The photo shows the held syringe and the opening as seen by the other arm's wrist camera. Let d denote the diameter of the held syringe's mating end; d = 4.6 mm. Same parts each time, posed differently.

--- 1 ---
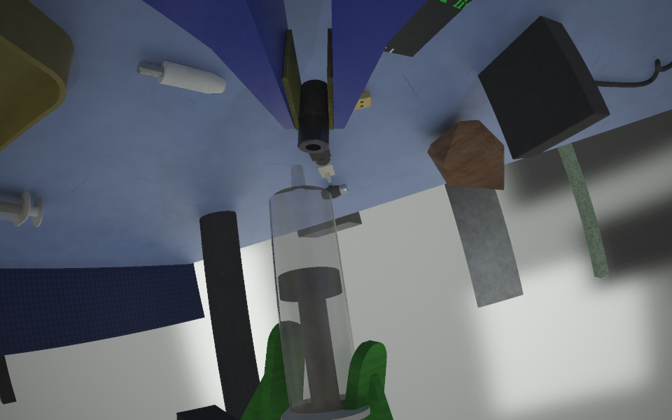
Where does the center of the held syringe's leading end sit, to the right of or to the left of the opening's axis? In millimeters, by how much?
left, 5.0 mm
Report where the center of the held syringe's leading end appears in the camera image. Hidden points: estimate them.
[296, 167]

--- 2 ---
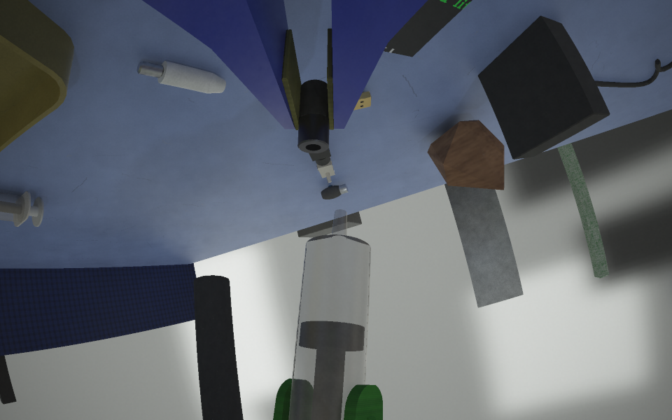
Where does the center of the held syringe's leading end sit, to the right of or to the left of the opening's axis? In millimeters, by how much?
right, 8.8 mm
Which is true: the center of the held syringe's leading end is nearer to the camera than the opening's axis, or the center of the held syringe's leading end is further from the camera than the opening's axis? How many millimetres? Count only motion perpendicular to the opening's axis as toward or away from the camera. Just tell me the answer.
further, 0.3 mm
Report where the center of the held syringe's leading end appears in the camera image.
[340, 212]

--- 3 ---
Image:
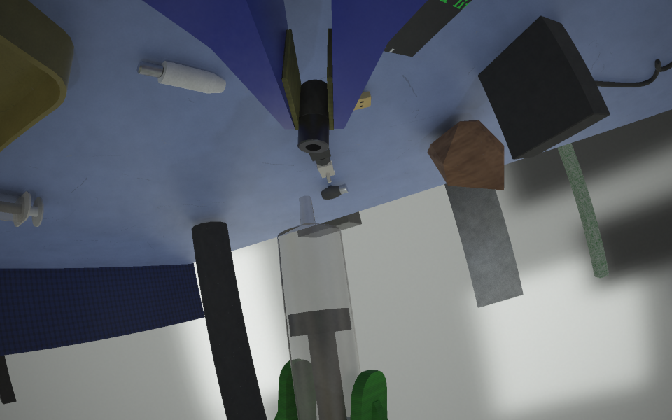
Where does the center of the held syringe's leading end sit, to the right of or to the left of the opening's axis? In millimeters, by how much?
left, 2.1 mm
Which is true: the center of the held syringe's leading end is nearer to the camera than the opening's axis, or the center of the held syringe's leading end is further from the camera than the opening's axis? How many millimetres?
nearer, 0.1 mm
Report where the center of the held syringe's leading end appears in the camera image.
[305, 198]

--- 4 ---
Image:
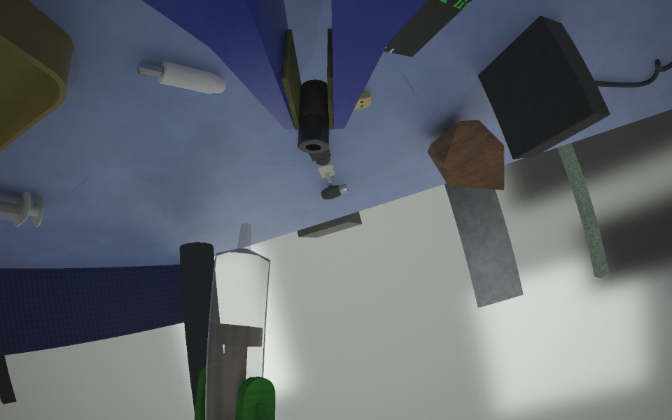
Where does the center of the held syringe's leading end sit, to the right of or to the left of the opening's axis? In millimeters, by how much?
left, 21.1 mm
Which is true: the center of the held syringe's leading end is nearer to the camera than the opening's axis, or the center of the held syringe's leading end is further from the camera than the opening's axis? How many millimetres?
further, 16.1 mm
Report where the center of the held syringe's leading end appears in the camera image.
[246, 224]

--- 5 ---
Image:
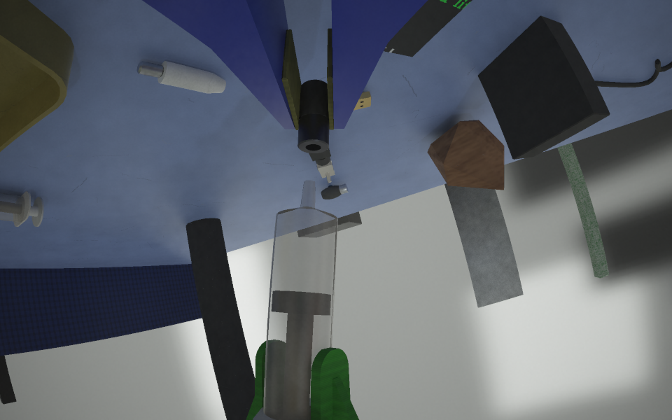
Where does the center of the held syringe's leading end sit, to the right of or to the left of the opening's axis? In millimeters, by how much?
left, 0.9 mm
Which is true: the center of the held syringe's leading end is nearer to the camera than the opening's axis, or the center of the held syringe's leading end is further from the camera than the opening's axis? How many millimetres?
further, 1.5 mm
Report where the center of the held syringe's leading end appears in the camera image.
[309, 182]

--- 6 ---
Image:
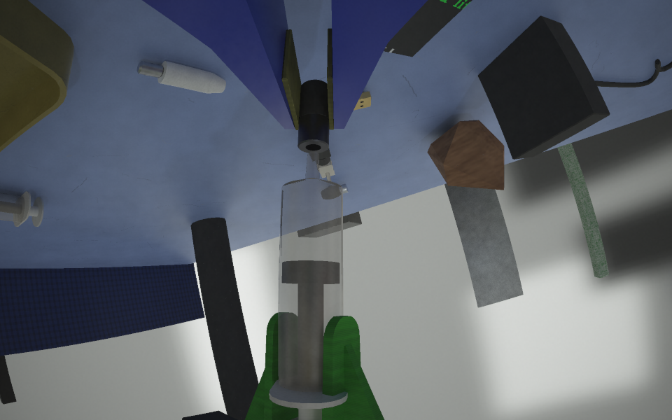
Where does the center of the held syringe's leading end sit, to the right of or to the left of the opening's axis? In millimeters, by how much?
0.0 mm
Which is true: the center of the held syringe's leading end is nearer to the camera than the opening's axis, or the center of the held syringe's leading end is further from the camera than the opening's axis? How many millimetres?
0.0 mm
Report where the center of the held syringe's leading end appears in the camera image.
[313, 154]
